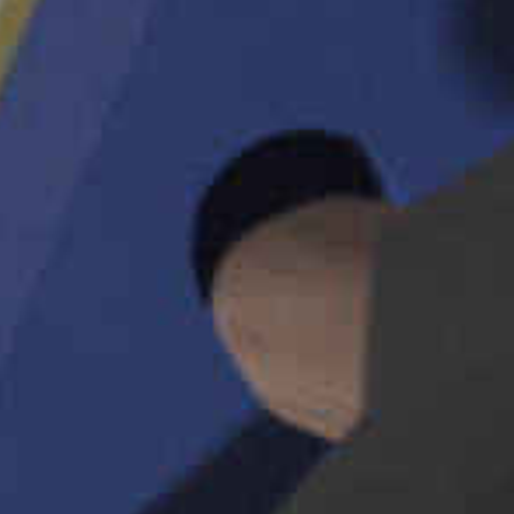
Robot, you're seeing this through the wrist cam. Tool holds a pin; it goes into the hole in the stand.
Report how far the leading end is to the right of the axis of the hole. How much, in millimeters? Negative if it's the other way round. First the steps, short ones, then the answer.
Leading end at (284, 297), hole at (303, 243)
Gap along the axis ≈ 11.4 mm
Pushed straight in, it lands at (248, 257)
Its miss has a component of 55.5 px to the left
Scale that way ≈ 15.94 px/mm
Offset = 55.5 / 15.94 = 3.5 mm
Final answer: -3.5

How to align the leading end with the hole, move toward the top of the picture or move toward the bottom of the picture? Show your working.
Leading end at (284, 297), hole at (303, 243)
Gap along the axis ≈ 11.4 mm
Pushed straight in, it lands at (248, 257)
Its miss has a component of 11.8 px toward the bottom of the picture
Scale that way ≈ 16.05 px/mm
Offset = 11.8 / 16.05 = 0.7 mm
Final answer: up

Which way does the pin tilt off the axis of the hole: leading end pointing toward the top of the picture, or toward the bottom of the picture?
down

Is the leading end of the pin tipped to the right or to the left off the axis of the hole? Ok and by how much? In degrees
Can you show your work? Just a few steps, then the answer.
Leading end at (284, 297)
10 mm back along its center line: (357, 319)
If it were straight, that would be at (320, 336)
The difference has a component of 38.0 px to the right
At about 17.9 px/mm, that's 38.0 / 17.9 = 2.1 mm
Its back end leans asin(2.1 / 10) = 12° that way, so its leading end points to the left
Final answer: 12° left

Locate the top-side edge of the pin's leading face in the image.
(282, 219)

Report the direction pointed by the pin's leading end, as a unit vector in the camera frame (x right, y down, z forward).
[-0.41, 0.02, 0.91]

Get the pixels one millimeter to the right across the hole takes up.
15.9

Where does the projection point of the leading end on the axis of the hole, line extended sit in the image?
(343, 281)

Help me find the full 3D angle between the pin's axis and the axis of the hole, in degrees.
13
